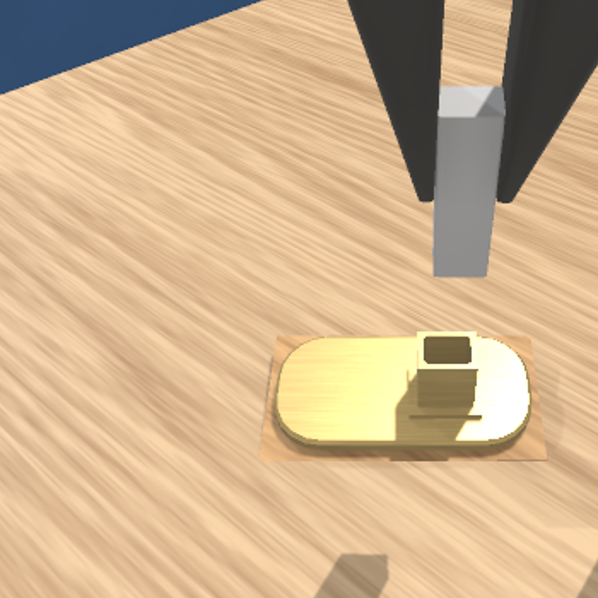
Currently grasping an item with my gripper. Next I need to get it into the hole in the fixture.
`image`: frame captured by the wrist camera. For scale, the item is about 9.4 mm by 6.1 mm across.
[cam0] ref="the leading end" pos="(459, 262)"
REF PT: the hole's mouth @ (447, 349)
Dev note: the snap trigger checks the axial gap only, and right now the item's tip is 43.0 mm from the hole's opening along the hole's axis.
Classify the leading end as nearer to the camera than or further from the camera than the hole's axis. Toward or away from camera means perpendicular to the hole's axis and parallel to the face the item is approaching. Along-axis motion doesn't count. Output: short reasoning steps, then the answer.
Leading end at (459, 262), hole at (447, 349)
Gap along the axis ≈ 43.0 mm
Pushed straight in, it lands at (450, 392)
Its miss has a component of 42.6 px nearer to the camera
Scale that way ≈ 3.95 px/mm
Offset = 42.6 / 3.95 = 10.8 mm
=> Nearer

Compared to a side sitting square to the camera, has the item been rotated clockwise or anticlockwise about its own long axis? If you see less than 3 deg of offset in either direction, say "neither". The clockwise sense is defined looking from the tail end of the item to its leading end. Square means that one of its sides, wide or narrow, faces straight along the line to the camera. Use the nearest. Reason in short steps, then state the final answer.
Across its leading end, its midline runs from (432, 262) to (486, 262)
Square to the camera, that would run from (432, 260) to (486, 264)
So it's rolled about 5° anticlockwise
=> Anticlockwise

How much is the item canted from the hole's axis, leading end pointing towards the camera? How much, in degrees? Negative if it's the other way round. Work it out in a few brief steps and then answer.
Leading end at (459, 262)
30 mm back along its center line: (467, 145)
If it were straight, that would be at (468, 132)
The difference has a component of 11.9 px nearer to the camera
At about 4.39 px/mm, that's 11.9 / 4.39 = 2.7 mm
Its tail end leans asin(2.7 / 30) = 5° that way, so its leading end points further from the camera
=> -5

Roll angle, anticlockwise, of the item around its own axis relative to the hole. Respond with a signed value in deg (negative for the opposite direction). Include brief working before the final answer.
Across its leading end, its midline runs from (432, 262) to (486, 262)
Matched to the hole, that would run from (432, 263) to (486, 262)
So it's rolled about 1° clockwise
=> -1

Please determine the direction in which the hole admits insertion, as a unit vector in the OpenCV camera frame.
[0.00, 0.72, 0.69]

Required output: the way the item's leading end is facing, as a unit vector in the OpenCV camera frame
[0.01, 0.66, 0.75]
